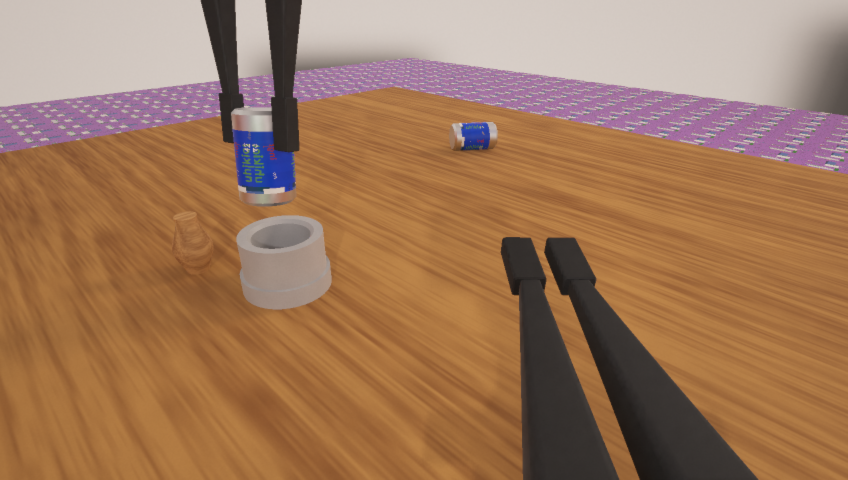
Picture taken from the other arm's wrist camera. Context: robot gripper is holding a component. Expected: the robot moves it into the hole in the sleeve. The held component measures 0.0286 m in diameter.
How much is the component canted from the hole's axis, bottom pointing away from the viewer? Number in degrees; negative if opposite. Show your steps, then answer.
If it were straight, the component would be seen about 68° from end-on
It's seen about 76° from end-on
Its back end leans 76 - 68 = 8° away from the viewer, so its bottom points toward the viewer
Answer: -8

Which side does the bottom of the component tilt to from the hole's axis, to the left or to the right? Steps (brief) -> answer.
Bottom at (268, 200)
30 mm back along its center line: (264, 142)
If it were straight, that would be at (259, 144)
The difference has a component of 4.7 px to the right
At about 2.09 px/mm, that's 4.7 / 2.09 = 2.2 mm
Its back end leans asin(2.2 / 30) = 4° that way, so its bottom points to the left
Answer: left

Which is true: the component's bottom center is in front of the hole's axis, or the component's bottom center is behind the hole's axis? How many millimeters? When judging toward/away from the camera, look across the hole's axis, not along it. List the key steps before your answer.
Bottom at (268, 200), hole at (280, 232)
Gap along the axis ≈ 20.2 mm
Pushed straight in, it lands at (274, 234)
Its miss has a component of 0.6 px toward the viewer
Scale that way ≈ 0.8 px/mm
Offset = 0.6 / 0.8 = 0.7 mm
Answer: in front, 0.7 mm
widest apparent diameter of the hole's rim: 61 px
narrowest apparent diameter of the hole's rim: 25 px
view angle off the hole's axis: 64°
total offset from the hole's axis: 3.5 mm
